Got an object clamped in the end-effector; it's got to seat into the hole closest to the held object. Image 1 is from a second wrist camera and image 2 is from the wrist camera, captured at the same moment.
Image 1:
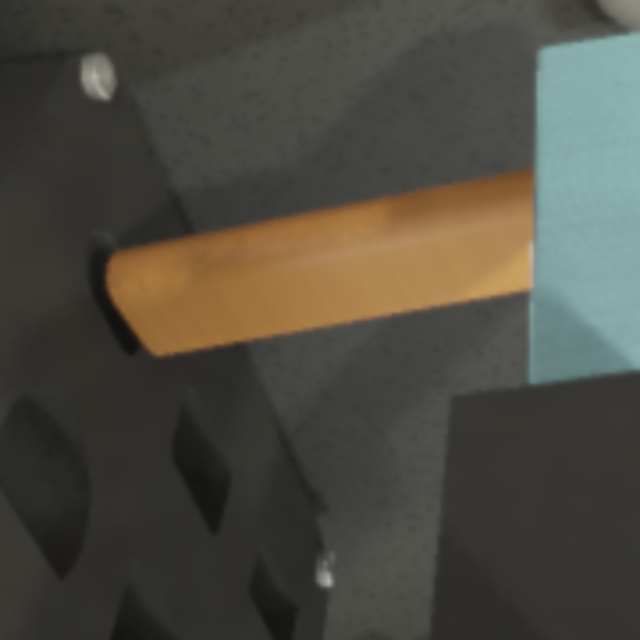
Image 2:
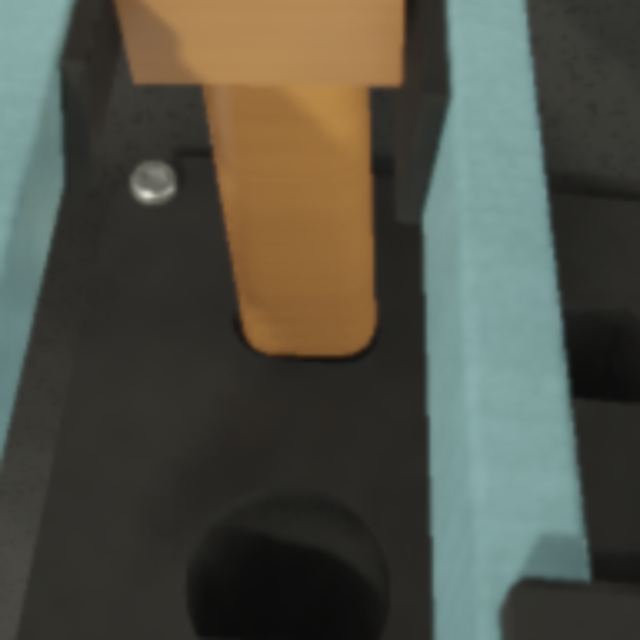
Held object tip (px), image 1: (142, 303)
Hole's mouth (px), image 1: (117, 292)
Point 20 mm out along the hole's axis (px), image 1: (273, 269)
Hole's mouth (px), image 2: (305, 322)
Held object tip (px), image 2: (309, 322)
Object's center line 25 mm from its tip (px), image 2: (297, 203)
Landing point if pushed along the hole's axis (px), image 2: (306, 340)
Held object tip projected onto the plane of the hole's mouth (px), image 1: (112, 307)
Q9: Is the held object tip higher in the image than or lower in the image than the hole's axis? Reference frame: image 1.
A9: Lower
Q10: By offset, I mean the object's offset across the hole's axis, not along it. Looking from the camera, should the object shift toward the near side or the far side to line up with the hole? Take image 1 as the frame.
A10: Far side
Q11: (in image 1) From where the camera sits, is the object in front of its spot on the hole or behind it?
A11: in front
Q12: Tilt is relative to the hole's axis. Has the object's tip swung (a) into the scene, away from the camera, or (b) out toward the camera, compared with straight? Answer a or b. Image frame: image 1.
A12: a
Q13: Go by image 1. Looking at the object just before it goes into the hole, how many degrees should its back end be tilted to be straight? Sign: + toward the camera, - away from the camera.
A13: -9°
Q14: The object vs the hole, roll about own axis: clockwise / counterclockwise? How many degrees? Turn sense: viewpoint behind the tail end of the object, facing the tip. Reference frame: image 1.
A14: Counterclockwise, 1 degree
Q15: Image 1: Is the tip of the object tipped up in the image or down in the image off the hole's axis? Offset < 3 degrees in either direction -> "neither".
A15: neither
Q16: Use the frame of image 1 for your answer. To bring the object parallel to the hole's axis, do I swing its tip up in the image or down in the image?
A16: Up
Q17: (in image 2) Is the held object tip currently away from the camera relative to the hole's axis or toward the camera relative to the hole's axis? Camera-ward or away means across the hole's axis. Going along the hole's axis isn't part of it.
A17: Toward
